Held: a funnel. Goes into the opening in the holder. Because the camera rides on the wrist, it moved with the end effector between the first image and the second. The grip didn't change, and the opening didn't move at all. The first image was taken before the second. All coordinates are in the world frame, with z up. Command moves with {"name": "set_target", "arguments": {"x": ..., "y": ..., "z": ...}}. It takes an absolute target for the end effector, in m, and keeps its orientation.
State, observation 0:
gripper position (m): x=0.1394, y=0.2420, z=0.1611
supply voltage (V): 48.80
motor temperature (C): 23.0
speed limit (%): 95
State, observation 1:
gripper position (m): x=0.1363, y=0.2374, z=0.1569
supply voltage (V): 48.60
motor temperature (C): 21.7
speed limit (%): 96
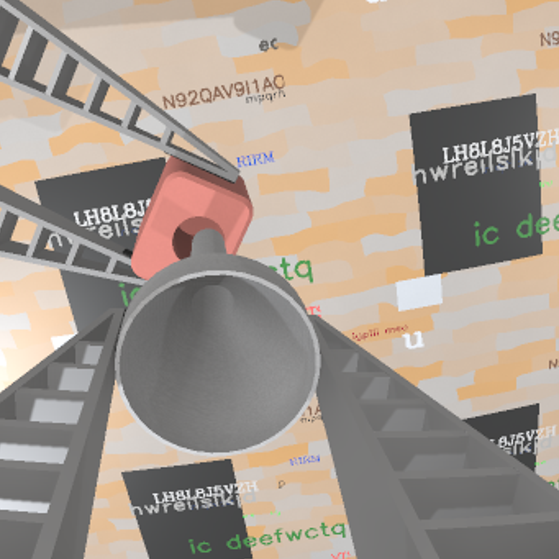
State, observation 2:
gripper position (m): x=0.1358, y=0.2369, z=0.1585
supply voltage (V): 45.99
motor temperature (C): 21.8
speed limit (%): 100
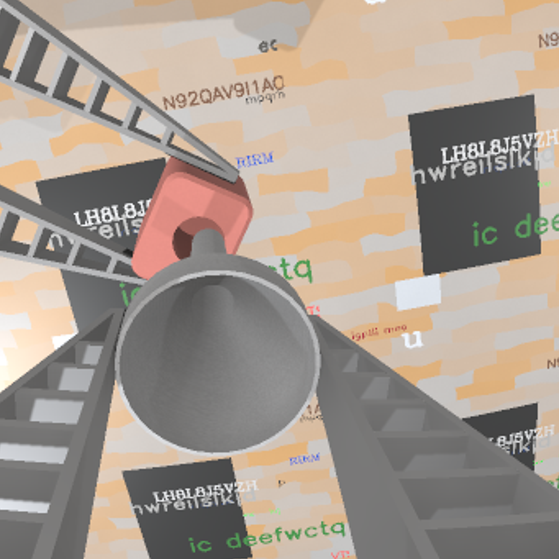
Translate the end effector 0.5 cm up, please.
{"name": "set_target", "arguments": {"x": 0.1358, "y": 0.2369, "z": 0.1635}}
